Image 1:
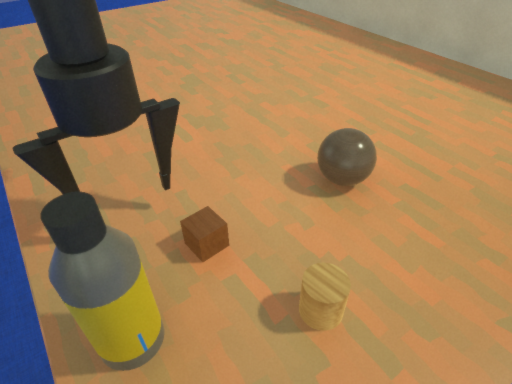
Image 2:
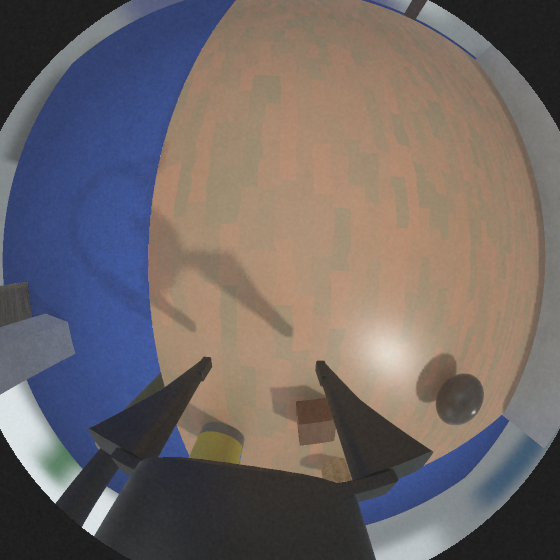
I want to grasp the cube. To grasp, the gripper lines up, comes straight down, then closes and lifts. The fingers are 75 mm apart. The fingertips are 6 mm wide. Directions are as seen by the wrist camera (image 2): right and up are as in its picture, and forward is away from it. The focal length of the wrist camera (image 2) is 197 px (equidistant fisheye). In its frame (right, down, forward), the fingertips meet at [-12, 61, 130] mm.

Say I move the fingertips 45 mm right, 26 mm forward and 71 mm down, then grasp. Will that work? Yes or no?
Yes

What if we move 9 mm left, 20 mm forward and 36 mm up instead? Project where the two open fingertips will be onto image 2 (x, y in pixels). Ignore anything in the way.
[206, 309] and [300, 312]

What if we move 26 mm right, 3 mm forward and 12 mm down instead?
[248, 376] and [347, 375]
